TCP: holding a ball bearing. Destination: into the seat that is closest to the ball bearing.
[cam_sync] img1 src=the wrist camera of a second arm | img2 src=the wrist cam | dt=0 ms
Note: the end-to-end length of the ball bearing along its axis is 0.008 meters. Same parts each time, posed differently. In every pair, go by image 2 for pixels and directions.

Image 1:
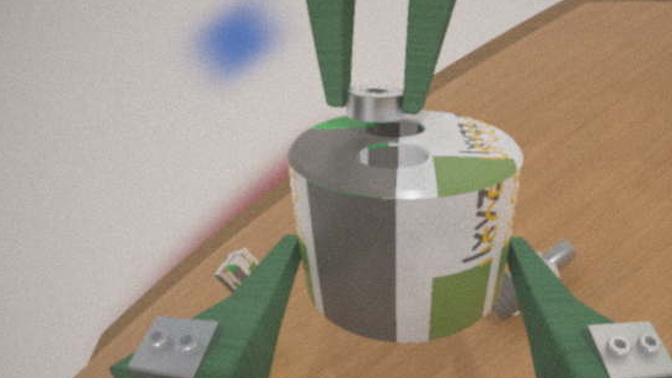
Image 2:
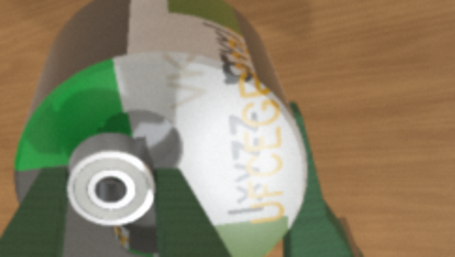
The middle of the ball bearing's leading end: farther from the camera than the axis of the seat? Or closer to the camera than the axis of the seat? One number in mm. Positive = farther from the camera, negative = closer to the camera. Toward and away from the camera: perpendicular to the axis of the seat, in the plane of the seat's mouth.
3
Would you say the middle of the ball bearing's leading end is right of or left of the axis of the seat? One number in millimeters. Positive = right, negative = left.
-6
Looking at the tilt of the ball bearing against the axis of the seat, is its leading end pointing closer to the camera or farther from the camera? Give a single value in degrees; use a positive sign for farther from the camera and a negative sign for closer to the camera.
2
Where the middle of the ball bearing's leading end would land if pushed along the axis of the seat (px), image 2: (112, 158)

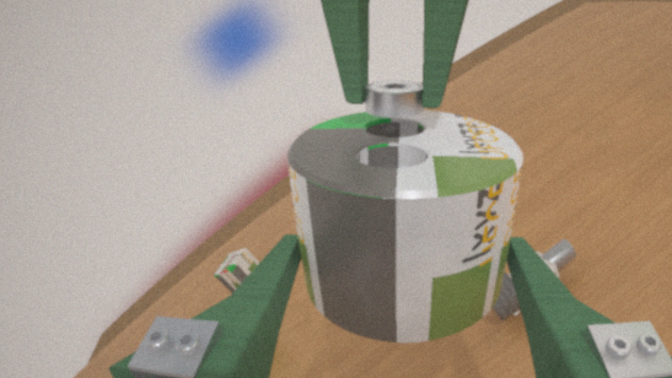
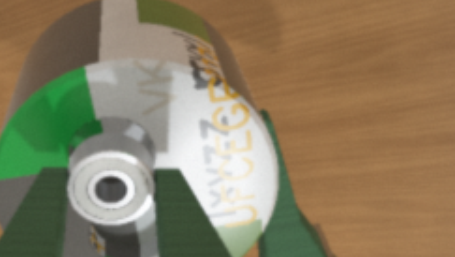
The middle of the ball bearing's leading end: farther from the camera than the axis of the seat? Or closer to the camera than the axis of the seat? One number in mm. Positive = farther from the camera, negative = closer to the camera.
0
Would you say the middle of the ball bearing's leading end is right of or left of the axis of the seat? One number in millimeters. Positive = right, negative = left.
0
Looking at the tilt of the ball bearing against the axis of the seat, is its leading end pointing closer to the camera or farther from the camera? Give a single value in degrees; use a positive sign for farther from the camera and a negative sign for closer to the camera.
0
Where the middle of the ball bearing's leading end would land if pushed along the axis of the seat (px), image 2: (111, 156)

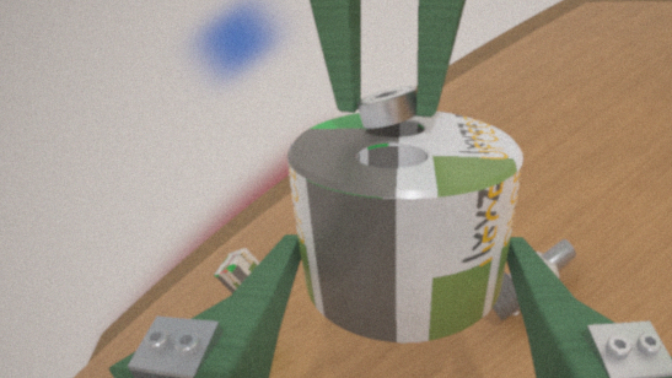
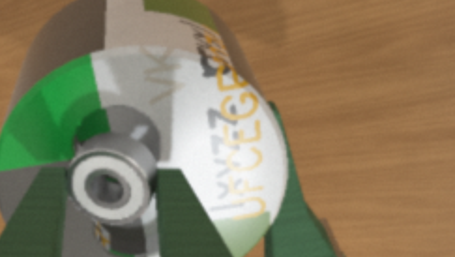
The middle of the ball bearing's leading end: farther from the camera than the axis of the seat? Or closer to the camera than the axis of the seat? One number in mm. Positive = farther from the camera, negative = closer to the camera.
4
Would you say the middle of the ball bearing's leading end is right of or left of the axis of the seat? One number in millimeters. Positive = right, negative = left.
0
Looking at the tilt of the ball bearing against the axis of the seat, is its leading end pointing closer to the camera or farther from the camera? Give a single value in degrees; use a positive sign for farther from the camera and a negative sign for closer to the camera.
1
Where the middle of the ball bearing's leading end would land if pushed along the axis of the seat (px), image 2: (116, 160)

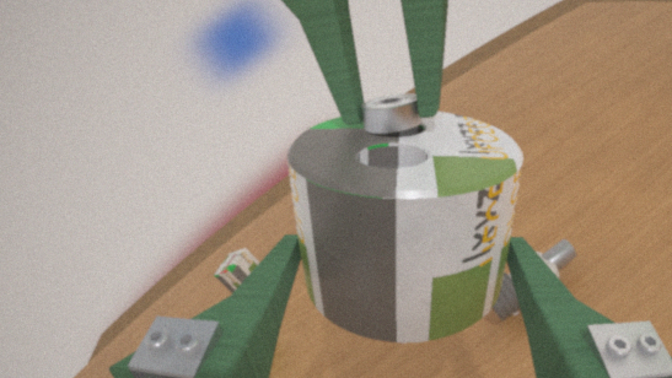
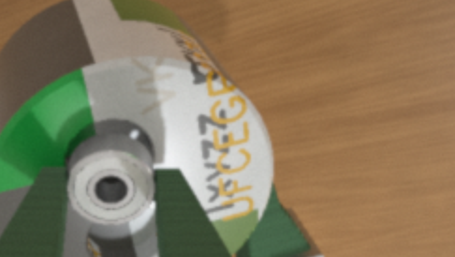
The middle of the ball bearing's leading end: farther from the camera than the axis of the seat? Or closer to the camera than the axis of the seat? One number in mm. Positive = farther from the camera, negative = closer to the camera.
2
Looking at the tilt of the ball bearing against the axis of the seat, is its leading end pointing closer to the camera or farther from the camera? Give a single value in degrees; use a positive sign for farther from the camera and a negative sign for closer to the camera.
2
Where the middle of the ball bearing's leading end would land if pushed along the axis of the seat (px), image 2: (110, 166)
